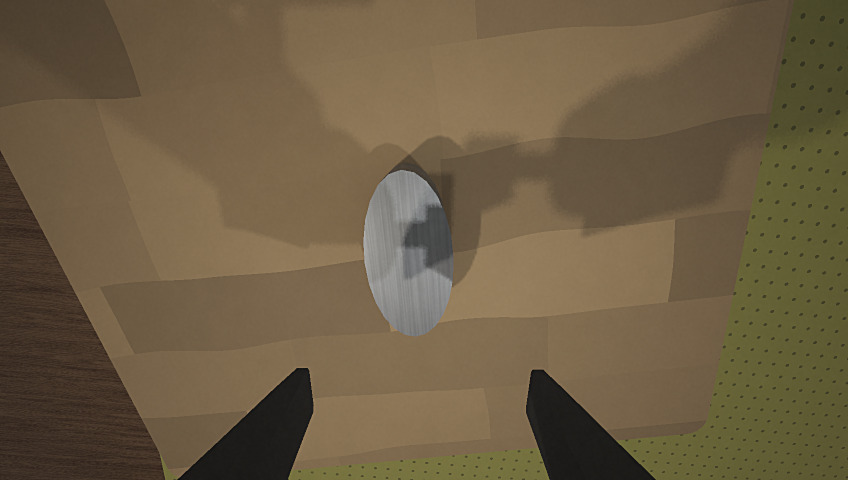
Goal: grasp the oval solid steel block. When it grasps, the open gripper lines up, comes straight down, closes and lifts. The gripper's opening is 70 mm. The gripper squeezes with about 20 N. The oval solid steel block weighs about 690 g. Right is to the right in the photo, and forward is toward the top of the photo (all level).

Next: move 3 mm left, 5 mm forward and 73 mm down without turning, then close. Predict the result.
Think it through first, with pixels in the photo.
Open fingertips: [348, 276] and [480, 277]
Their height above the table: 17 mm
Way in: clear.
The fingers overlap it by 16 mm from their tips.
Width at the pads: 40 mm
Once gripped, the pads press on it about 5° from head-on.
Weight: about 690 g
Center of mass: [410, 248], 16 mm horizontally from the middle of where it's gripped
The pads can hold that.
Answer: It's held firmly, and lifts cleanly.
